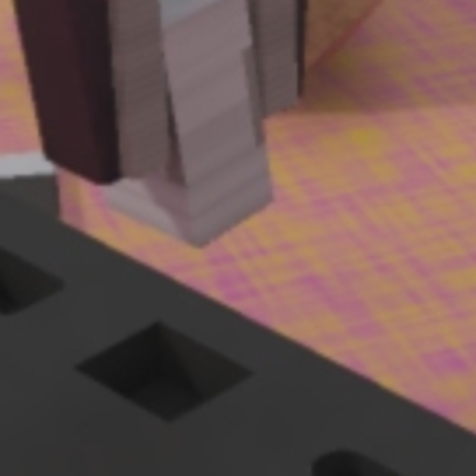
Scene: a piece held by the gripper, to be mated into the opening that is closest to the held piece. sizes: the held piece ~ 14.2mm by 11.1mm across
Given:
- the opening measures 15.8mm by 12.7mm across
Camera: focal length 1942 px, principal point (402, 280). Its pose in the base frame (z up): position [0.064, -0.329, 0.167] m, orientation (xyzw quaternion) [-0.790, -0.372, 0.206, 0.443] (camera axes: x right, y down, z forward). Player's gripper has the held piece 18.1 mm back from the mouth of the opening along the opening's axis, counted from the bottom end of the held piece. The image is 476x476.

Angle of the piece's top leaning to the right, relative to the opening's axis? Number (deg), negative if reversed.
-5
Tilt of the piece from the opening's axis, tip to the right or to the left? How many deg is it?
right, 5°
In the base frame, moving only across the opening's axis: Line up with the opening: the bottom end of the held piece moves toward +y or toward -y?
-y
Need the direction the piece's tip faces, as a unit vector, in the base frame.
[0.02, 0.10, -1.00]
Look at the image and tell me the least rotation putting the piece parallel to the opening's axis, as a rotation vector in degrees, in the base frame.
[-6, 1, 0]
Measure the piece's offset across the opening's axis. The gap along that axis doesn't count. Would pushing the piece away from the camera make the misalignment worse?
Yes
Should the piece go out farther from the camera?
No
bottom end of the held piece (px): (190, 210)
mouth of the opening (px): (163, 370)
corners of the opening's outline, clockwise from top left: (71, 367), (158, 320), (256, 373), (170, 424)
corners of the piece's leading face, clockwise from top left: (117, 212), (183, 173), (265, 208), (198, 249)
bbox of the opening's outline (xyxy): [71, 320, 256, 424]
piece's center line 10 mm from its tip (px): (176, 128)
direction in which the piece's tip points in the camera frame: [0.08, 0.83, 0.56]
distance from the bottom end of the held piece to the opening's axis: 5.0 mm
